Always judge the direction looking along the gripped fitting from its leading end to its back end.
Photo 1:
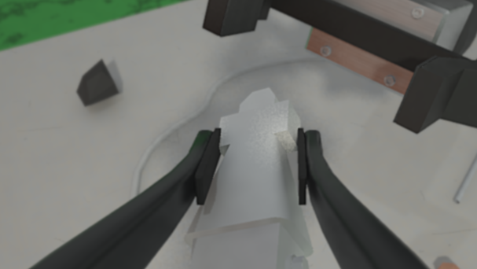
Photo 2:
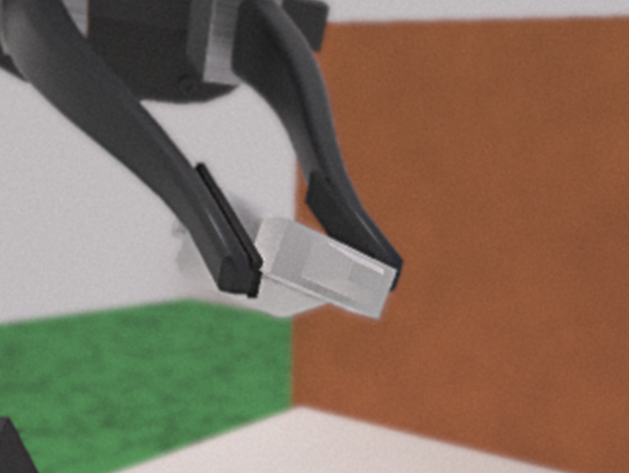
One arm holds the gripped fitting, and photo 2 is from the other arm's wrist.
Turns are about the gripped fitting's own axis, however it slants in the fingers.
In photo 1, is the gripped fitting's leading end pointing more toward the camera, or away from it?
away
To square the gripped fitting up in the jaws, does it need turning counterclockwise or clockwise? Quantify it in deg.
counterclockwise, 22 degrees
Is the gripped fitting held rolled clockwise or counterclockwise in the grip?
clockwise
